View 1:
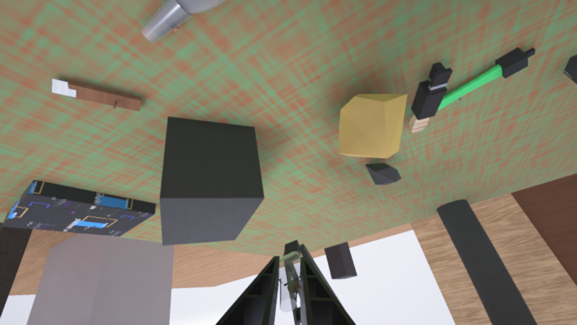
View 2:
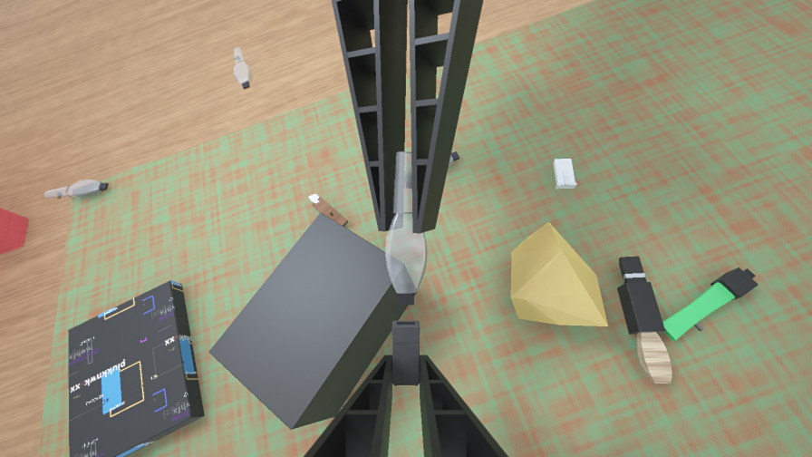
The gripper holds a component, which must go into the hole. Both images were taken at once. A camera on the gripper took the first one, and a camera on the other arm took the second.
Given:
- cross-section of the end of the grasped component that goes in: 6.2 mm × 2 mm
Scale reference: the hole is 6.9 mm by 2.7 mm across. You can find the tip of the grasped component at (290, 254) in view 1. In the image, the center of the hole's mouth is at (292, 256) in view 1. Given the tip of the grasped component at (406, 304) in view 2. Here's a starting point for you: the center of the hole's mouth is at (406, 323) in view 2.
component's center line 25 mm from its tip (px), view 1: (289, 270)
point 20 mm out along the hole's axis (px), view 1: (292, 269)
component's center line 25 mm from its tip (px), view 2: (406, 240)
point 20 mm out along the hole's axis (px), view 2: (406, 271)
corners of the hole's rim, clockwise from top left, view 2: (397, 322), (414, 322), (415, 324), (396, 324)
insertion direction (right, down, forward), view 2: [0.00, 0.99, 0.11]
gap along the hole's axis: 6.0 mm
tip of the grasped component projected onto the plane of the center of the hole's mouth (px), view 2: (406, 319)
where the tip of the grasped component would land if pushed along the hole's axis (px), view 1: (290, 250)
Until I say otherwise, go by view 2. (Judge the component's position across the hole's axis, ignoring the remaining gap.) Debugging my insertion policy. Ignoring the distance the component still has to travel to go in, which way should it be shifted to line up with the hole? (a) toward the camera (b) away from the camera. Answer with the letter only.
a
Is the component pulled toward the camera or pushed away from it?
pushed
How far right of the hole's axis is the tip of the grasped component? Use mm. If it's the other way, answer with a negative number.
0.1
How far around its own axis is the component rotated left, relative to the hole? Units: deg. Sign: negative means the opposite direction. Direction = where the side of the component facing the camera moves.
-5
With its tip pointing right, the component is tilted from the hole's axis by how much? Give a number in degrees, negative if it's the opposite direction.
0
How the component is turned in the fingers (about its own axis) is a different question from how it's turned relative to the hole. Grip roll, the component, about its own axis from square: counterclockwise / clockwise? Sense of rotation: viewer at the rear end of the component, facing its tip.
counterclockwise
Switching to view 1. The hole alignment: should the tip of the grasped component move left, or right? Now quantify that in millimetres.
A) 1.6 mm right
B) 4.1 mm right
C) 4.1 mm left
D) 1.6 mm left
A
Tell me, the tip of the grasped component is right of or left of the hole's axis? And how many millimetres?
1.6 mm left
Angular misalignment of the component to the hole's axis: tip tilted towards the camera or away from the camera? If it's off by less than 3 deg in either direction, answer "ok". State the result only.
ok
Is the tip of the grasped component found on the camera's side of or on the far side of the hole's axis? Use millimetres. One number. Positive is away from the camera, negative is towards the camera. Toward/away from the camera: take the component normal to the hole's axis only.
-3.9
